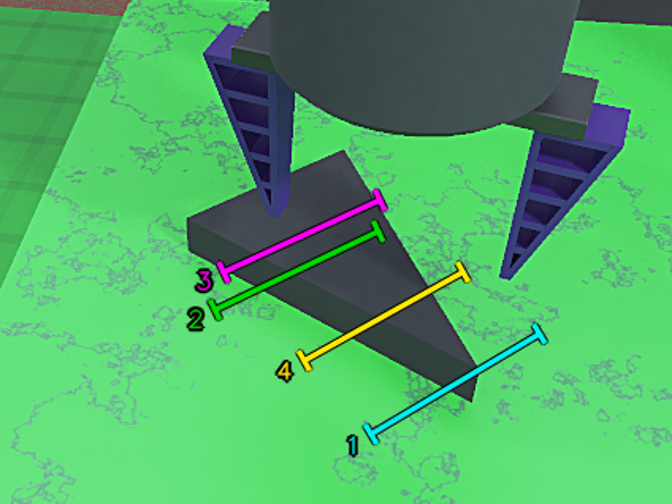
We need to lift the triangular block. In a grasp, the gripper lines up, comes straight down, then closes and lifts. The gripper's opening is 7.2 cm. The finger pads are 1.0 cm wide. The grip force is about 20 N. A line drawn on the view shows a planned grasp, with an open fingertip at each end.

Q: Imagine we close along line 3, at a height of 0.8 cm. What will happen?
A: It's held firmly, and lifts cleanly.
